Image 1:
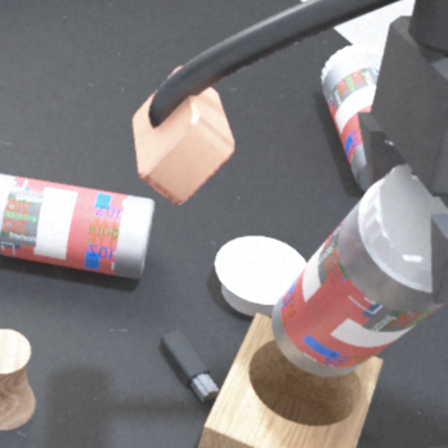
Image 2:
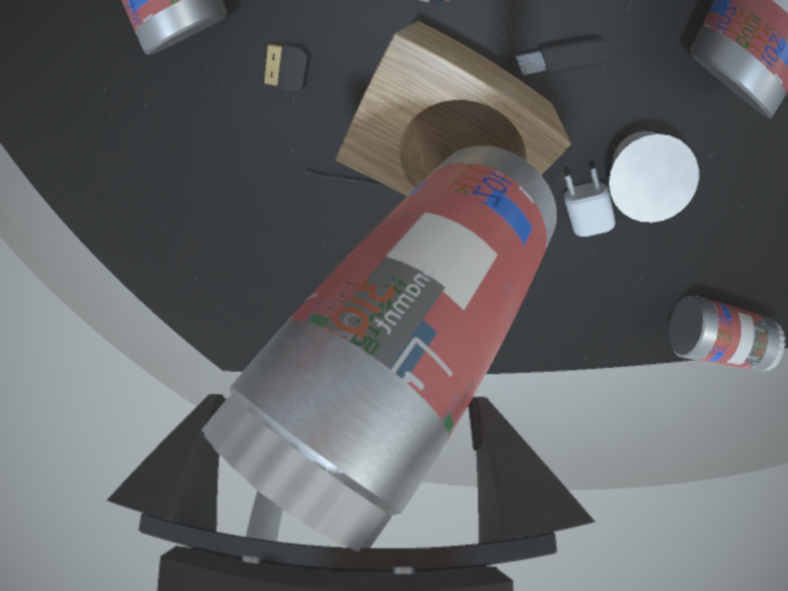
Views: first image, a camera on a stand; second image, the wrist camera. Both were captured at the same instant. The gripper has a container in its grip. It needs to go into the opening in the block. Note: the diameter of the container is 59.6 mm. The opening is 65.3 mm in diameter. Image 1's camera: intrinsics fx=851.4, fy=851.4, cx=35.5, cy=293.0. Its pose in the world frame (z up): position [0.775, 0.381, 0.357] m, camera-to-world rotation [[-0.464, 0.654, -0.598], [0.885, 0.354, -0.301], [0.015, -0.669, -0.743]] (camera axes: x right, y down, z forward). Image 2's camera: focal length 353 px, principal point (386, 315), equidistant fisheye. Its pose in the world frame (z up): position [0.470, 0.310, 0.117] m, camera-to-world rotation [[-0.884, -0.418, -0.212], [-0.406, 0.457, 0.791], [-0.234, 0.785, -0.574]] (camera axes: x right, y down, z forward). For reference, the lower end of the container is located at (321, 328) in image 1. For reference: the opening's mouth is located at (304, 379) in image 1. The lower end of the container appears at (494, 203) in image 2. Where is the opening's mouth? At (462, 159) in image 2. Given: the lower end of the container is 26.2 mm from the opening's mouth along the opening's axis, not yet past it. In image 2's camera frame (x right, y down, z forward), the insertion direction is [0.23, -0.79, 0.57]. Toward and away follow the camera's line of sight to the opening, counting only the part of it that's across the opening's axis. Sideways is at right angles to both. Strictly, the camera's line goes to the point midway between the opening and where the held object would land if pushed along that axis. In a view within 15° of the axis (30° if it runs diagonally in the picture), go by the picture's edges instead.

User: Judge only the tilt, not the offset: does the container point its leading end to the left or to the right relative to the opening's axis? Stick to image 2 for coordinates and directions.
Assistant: right

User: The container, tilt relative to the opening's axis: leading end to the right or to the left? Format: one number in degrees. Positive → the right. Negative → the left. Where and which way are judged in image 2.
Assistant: 20.0

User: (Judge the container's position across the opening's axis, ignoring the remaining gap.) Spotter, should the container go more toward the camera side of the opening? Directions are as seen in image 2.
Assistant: Yes

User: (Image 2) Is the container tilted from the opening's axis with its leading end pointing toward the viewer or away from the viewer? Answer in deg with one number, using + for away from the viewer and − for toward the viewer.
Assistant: -1.1

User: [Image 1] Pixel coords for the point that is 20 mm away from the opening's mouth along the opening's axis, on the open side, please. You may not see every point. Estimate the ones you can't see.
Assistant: (313, 358)

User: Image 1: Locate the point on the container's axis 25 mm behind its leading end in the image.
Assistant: (337, 313)

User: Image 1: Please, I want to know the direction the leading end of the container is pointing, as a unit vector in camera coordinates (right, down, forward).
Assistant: [-0.05, 0.38, 0.93]

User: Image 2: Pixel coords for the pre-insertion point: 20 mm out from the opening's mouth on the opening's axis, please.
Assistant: (459, 178)

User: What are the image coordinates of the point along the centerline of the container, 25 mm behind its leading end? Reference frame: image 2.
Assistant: (473, 233)

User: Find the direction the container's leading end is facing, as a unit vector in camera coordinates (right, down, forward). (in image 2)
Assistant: [0.55, -0.70, 0.45]

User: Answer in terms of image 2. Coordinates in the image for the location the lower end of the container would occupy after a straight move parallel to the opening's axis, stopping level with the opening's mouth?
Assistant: (494, 175)

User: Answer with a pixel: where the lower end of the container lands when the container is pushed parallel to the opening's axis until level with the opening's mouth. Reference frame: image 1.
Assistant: (309, 356)
